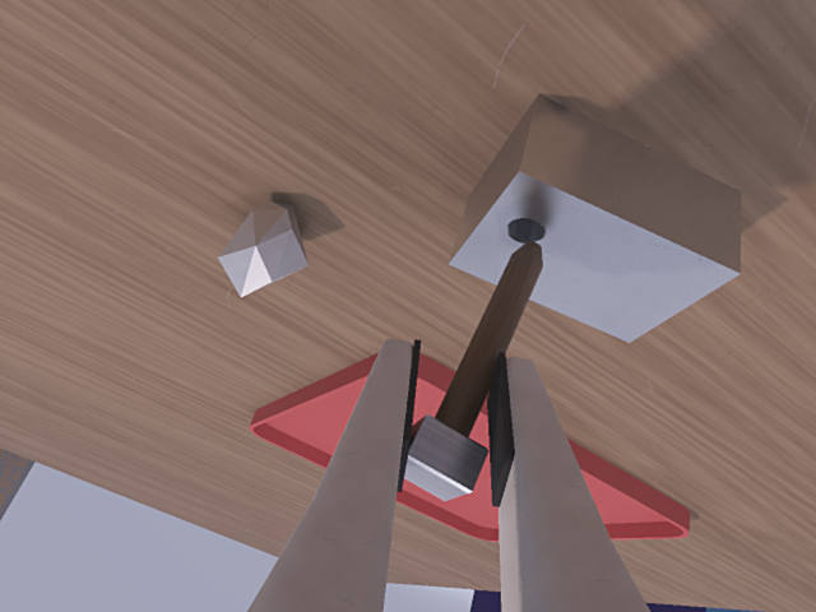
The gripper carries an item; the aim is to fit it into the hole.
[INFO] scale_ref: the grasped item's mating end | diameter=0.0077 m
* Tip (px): [533, 247]
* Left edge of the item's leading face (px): [525, 244]
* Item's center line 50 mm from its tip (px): [448, 435]
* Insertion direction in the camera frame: [0.27, -0.82, 0.50]
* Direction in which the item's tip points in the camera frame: [0.42, -0.77, 0.47]
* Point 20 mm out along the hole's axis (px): [509, 302]
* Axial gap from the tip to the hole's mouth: 2.1 mm
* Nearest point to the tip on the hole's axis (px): [524, 238]
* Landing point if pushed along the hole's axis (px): [535, 240]
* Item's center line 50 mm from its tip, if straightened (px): [489, 449]

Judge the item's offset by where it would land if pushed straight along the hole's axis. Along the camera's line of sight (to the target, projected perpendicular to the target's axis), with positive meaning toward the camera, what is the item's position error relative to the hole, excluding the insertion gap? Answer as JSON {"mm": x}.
{"mm": -2.4}

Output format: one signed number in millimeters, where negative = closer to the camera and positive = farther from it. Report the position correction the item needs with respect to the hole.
-2.4

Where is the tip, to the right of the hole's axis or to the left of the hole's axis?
Right
